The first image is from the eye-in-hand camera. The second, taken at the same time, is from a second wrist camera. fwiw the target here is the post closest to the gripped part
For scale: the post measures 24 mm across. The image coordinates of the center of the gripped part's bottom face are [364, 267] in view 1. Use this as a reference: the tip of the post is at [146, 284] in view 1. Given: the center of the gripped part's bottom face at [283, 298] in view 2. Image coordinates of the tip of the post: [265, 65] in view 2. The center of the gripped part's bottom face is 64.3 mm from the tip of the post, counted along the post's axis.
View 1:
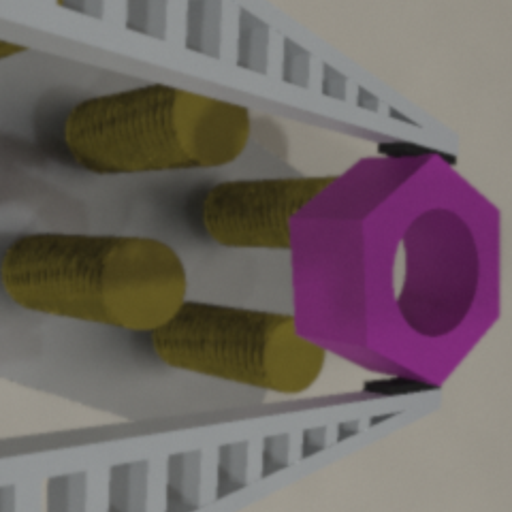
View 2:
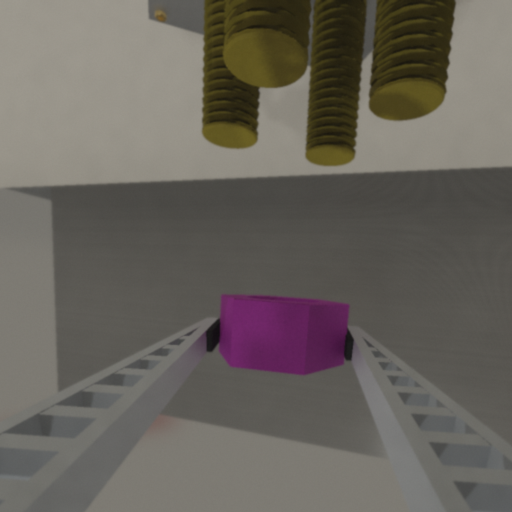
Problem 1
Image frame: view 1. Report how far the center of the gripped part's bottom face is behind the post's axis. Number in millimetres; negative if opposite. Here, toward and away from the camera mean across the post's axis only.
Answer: +13

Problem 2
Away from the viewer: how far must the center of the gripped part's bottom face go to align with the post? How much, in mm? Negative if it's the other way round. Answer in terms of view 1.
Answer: -13
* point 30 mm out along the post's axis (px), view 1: [213, 292]
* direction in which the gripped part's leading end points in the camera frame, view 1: [-0.73, -0.11, 0.67]
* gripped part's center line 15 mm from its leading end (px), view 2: [280, 342]
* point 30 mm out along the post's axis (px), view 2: [260, 179]
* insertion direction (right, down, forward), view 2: [0.06, -0.99, -0.13]
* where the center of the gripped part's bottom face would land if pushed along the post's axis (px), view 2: [294, 93]
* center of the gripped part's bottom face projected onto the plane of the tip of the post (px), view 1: [195, 256]
